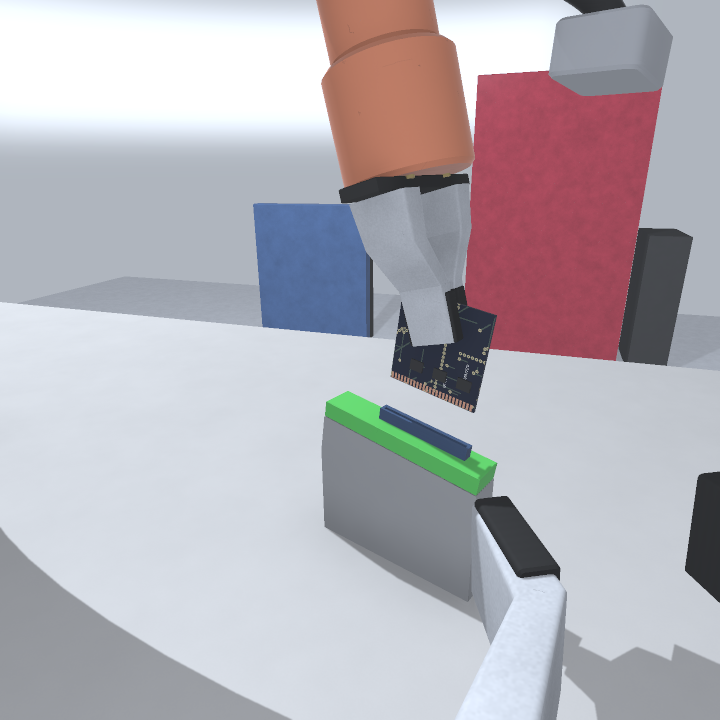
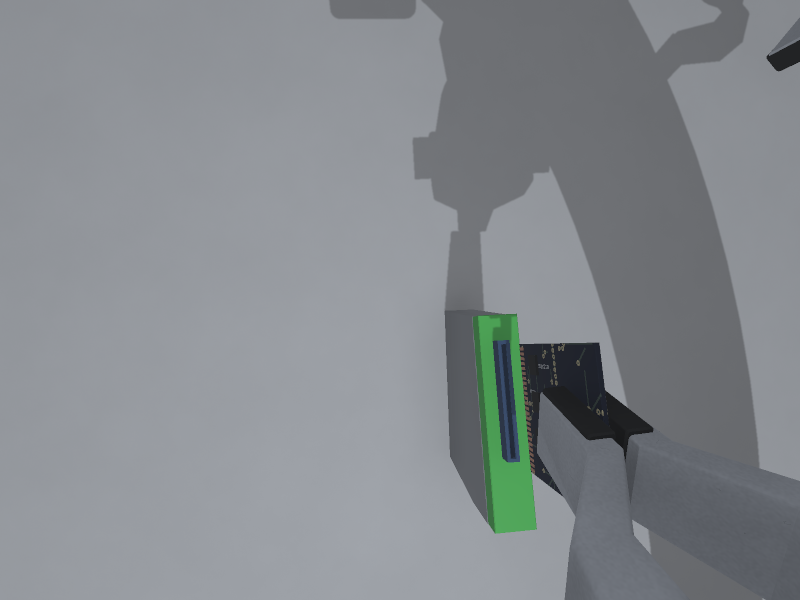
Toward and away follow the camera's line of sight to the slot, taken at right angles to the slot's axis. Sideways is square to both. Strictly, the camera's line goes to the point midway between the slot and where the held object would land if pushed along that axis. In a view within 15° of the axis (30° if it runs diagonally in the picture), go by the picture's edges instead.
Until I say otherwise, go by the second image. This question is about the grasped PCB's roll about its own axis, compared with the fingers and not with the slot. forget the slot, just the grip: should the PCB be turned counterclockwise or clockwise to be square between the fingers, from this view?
counterclockwise

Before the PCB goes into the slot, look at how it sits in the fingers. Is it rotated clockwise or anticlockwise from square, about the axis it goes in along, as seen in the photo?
It's rotated clockwise from square.
